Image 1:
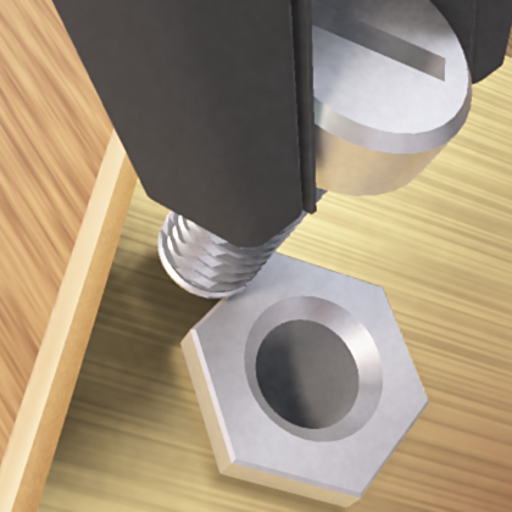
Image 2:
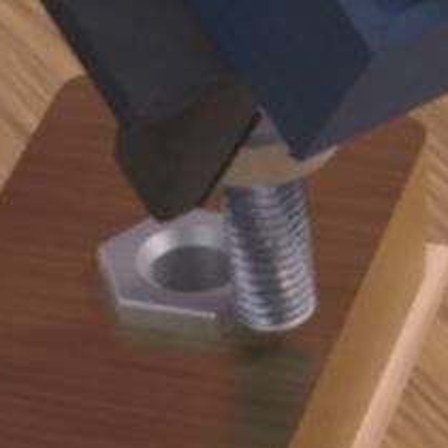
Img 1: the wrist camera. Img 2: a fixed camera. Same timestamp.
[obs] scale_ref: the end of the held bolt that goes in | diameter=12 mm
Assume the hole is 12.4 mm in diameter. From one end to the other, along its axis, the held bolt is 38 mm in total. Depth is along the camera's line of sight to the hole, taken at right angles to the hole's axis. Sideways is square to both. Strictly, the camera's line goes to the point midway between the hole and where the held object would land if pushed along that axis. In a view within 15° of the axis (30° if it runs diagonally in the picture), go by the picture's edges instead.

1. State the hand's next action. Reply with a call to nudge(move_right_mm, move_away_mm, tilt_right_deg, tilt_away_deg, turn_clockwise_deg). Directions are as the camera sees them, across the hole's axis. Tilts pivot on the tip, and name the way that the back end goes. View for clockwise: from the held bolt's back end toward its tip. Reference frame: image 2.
nudge(-11.5, 12.8, 3, 3, 0)
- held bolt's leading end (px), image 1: (206, 252)
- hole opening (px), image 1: (315, 366)
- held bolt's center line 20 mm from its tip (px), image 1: (280, 153)
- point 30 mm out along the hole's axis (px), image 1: (445, 242)
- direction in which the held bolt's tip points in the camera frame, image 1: [-0.46, 0.60, 0.65]
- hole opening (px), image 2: (192, 258)
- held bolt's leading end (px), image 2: (274, 306)
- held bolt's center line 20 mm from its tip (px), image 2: (263, 196)
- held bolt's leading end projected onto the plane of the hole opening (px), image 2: (274, 309)
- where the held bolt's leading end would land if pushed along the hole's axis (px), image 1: (204, 254)
